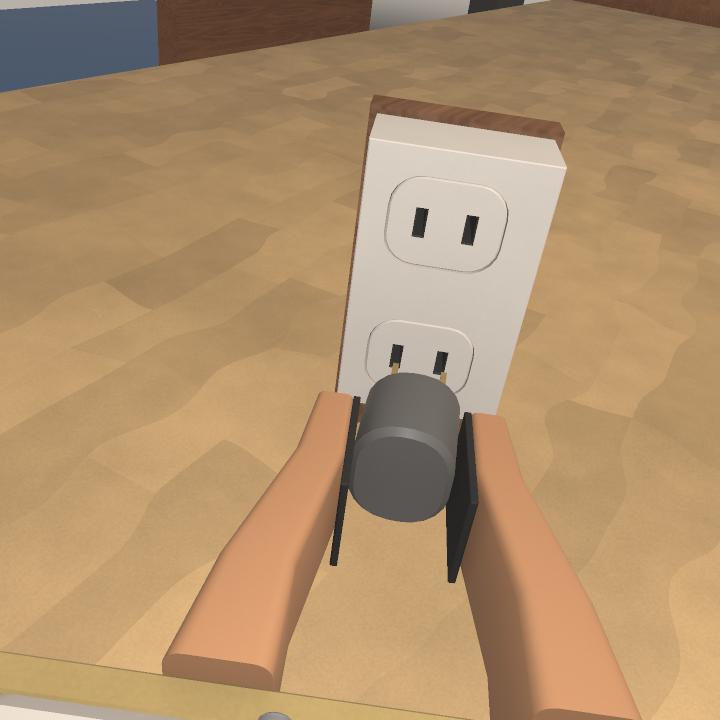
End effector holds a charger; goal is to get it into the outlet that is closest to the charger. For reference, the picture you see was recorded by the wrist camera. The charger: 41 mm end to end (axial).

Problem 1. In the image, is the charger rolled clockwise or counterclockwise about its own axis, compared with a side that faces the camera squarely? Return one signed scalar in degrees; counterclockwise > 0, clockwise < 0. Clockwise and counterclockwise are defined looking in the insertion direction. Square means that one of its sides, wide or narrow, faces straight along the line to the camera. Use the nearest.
-1
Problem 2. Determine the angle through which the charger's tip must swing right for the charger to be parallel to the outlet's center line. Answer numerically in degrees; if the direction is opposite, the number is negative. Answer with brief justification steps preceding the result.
Tip at (418, 376)
30 mm back along its center line: (405, 448)
If it were straight, that would be at (413, 450)
The difference has a component of 8.5 px left
At about 4.36 px/mm, that's 8.5 / 4.36 = 1.9 mm
Its rear end leans asin(1.9 / 30) = 4° that way, so its tip points right
So: -4
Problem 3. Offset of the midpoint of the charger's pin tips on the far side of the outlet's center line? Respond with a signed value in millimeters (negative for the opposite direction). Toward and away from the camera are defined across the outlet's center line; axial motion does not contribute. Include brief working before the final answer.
Tip at (418, 376), outlet at (418, 359)
Gap along the axis ≈ 13.5 mm
Pushed straight in, it lands at (420, 349)
Its miss has a component of 10.5 px toward the camera
Scale that way ≈ 2.98 px/mm
Offset = 10.5 / 2.98 = 3.5 mm
So: -3.5
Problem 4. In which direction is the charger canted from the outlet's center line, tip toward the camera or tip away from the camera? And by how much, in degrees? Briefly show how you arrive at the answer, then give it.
If it were straight, the charger would be seen about 34° from end-on
It's seen about 34° from end-on
Its rear end leans 34 - 34 = 0°
So: 0°
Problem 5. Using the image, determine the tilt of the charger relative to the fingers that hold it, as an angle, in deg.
5°
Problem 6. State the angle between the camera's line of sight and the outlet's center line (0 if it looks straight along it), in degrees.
33°
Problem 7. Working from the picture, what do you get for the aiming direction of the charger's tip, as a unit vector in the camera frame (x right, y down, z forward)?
[0.17, -0.53, 0.83]
